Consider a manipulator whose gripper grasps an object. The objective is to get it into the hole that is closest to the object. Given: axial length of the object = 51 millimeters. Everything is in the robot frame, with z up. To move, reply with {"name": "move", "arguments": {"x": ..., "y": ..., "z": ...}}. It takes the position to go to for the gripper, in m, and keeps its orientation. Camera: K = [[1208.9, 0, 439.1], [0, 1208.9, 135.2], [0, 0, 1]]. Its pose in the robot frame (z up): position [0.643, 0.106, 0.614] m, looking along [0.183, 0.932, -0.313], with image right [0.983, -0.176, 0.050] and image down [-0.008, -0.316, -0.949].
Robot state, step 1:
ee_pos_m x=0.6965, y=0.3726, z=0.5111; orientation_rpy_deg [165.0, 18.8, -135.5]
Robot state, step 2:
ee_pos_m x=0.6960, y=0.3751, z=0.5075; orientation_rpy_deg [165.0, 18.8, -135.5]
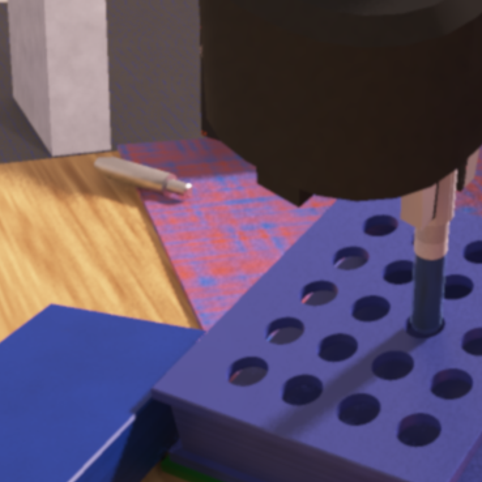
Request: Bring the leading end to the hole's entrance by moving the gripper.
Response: {"name": "move", "arguments": {"x": 0.6958, "y": 0.3759, "z": 0.5070}}

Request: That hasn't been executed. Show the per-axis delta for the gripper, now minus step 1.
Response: x=-0.0005, y=0.0025, z=-0.0036
